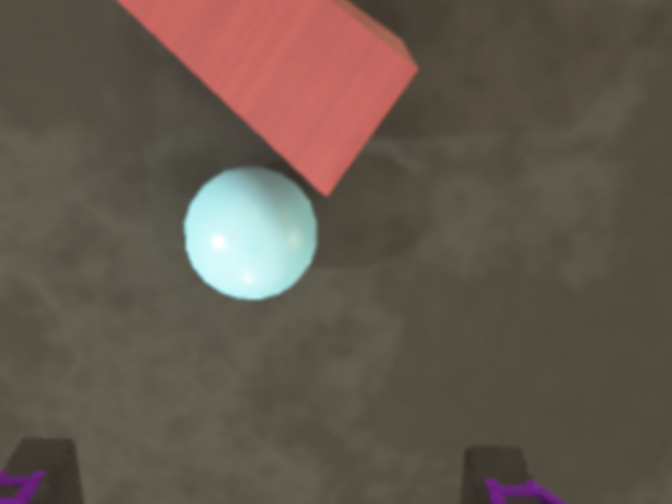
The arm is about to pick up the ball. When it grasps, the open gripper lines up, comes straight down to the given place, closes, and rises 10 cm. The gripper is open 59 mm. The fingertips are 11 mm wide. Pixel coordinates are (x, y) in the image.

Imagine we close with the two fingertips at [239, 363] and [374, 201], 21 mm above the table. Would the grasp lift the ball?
No
